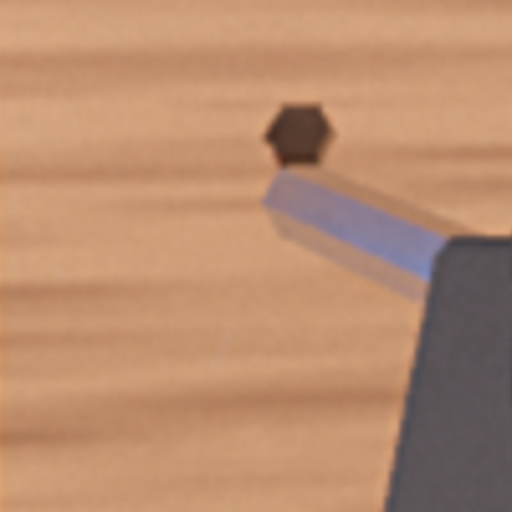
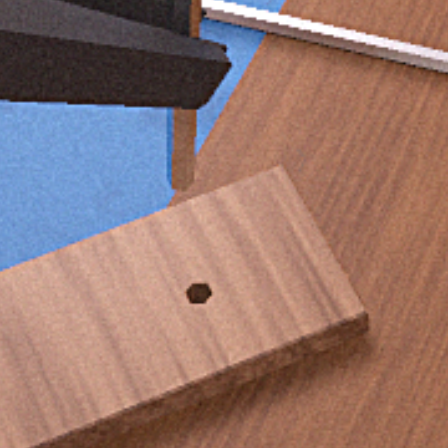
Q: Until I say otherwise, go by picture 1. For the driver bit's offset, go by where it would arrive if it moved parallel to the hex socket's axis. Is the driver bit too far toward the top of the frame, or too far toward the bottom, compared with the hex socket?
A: Too far toward the top

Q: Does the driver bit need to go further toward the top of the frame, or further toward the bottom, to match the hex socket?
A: Further toward the bottom

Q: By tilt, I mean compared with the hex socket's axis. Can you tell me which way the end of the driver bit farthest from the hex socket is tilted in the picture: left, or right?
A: Right

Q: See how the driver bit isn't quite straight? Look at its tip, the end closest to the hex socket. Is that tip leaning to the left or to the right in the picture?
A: Left

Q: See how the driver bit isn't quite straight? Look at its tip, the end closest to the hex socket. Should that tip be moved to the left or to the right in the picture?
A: Right

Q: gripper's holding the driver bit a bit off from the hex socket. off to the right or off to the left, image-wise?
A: to the left

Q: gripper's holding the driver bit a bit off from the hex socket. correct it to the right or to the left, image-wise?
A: to the right

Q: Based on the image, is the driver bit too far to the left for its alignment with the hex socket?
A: Yes
